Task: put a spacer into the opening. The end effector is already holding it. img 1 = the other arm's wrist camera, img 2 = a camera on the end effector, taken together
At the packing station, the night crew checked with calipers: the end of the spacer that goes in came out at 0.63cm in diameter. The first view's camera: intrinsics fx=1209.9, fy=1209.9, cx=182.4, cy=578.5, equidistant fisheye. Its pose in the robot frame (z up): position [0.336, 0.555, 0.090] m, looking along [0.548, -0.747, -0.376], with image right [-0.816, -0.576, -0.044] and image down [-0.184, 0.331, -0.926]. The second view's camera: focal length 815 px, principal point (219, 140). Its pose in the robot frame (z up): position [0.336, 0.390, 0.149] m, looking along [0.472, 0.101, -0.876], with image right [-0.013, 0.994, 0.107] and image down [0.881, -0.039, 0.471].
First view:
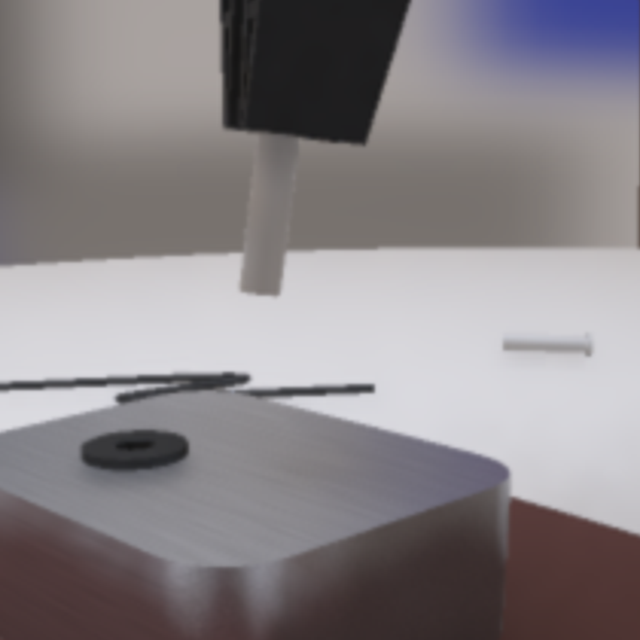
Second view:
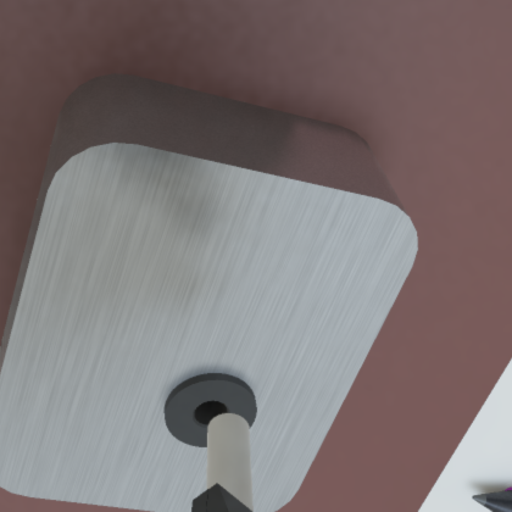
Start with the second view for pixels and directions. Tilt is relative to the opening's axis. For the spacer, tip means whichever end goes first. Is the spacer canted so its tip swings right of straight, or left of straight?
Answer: Right

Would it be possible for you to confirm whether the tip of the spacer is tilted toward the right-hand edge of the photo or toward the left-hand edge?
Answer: It is tilted toward the right-hand edge.

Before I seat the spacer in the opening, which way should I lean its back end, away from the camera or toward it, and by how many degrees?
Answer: Away from the camera, by 7 degrees.

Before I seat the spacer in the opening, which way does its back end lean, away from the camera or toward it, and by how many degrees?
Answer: Toward the camera, by 7 degrees.

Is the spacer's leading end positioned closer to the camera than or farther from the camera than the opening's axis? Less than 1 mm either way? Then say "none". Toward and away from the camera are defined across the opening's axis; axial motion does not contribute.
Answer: closer

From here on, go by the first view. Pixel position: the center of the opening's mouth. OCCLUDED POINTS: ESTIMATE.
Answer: (134, 444)

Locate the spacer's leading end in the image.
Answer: (259, 292)

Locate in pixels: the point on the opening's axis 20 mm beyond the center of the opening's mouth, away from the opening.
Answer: (127, 325)

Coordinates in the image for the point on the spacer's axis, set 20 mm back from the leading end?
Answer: (275, 160)

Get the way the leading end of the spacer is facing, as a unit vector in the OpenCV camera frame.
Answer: [-0.11, 0.93, 0.35]

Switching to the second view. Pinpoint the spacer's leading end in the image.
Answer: (228, 430)

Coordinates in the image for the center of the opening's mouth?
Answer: (211, 414)

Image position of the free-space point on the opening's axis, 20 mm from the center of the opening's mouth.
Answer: (222, 504)

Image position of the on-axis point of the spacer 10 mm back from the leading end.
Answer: (229, 481)

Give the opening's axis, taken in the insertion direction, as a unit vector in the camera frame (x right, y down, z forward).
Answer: [-0.11, -0.47, 0.88]

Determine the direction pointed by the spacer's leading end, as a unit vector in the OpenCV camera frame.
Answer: [0.00, -0.37, 0.93]

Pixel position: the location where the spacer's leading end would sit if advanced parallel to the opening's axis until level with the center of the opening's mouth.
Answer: (210, 312)

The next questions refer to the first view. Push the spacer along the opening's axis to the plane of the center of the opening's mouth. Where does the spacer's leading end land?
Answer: (264, 463)
